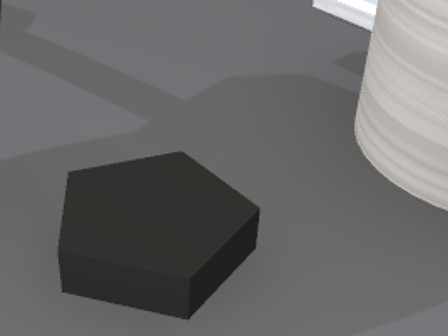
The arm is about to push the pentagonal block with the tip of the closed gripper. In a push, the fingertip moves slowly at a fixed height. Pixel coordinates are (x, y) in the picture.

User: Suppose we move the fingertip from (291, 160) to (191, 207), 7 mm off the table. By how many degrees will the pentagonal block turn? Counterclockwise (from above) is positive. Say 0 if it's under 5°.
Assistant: 0
